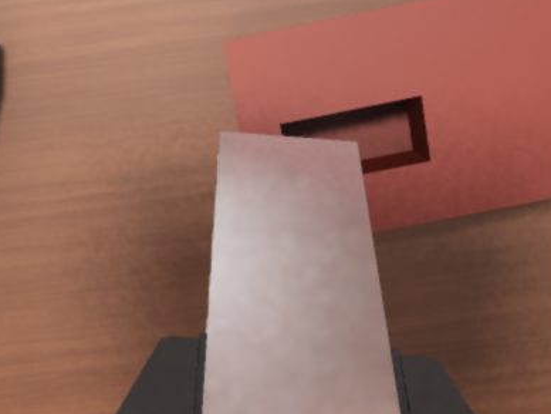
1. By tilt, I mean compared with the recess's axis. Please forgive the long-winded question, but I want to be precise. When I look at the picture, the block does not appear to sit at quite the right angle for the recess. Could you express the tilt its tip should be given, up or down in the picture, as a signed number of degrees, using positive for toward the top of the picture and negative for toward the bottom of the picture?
-19°
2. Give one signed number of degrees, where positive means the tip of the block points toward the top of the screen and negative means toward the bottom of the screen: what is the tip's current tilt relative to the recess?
19
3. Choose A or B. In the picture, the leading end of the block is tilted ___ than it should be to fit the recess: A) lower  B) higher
B
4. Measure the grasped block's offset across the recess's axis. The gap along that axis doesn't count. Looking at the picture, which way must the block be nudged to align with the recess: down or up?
Up
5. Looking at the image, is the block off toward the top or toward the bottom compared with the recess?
It's off toward the bottom of the image.
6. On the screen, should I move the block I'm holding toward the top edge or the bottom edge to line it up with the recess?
top
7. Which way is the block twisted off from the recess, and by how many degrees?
Clockwise, 16°
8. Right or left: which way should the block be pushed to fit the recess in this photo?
It should be pushed to the right.
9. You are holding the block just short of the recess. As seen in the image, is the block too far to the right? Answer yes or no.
No
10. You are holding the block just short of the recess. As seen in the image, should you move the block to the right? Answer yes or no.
Yes
